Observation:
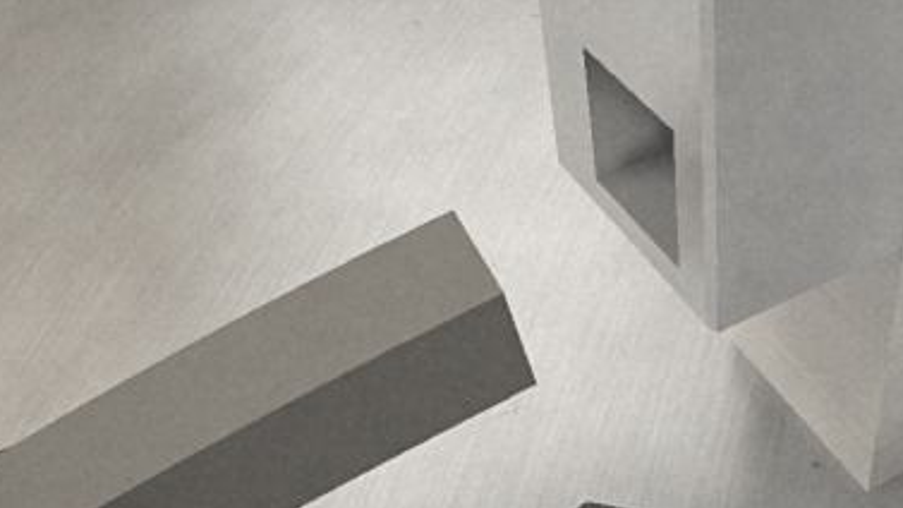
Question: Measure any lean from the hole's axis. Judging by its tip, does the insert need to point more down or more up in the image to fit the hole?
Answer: down

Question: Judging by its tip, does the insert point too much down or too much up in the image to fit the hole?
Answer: up

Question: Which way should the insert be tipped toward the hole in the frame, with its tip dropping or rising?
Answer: dropping

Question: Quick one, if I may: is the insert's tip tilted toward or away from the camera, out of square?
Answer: Toward

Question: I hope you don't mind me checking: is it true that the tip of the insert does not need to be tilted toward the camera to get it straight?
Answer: Yes

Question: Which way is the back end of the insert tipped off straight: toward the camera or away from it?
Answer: The back end is tipped away from the camera.

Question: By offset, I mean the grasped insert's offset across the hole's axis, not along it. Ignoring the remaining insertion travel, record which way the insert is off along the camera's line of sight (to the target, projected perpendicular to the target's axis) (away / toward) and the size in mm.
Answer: Away, 23.7 mm

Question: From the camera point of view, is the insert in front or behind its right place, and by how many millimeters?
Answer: Behind, 23.7 mm

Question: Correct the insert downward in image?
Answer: No
